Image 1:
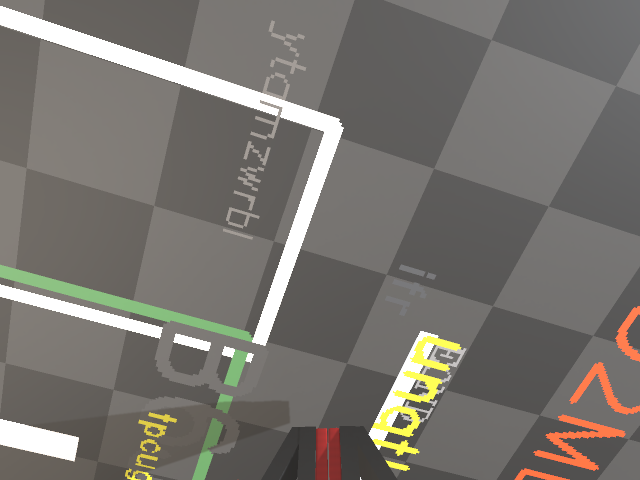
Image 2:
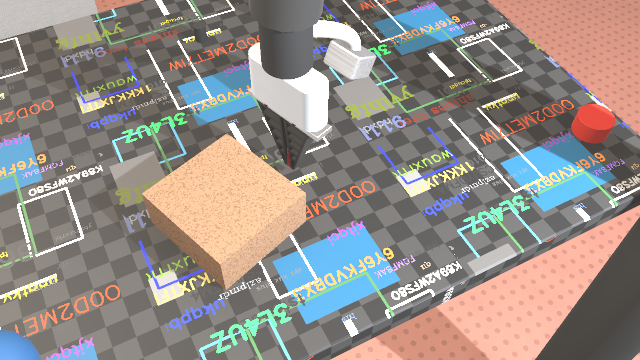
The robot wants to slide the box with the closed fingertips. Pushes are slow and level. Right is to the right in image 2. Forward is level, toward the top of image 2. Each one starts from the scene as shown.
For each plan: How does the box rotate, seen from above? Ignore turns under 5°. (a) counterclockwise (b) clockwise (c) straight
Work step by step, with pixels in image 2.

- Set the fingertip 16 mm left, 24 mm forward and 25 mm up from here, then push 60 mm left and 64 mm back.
Center of mass: [226, 207]
Path: [274, 130] to [204, 181]
Looking along the push, its line passes 28 mm right of the center of mass.
Pushing on the right turns it counterclockwise.
Answer: a

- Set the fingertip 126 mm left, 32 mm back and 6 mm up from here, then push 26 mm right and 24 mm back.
Center of mass: [226, 207]
Path: [155, 186] to [179, 207]
Looking along the push, its line passes 27 mm right of the center of mass.
Pushing on the right turns it counterclockwise.
Answer: a

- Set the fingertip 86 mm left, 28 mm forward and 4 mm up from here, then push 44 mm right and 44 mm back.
Center of mass: [226, 207]
Path: [205, 140] to [246, 175]
Looking along the push, its line passes 41 mm left of the center of mass.
Pushing on the left turns it clockwise.
Answer: b

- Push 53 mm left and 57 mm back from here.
Center of mass: [226, 207]
Path: [291, 165] to [231, 212]
The line of the push goes through the center of mass.
That leaves almost no lever to turn it.
Answer: c

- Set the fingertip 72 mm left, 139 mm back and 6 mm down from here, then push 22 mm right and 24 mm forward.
Center of mass: [226, 207]
Path: [201, 295] to [229, 270]
Looking along the push, its line passes 42 mm right of the center of mass.
Pushing on the right turns it counterclockwise.
Answer: a
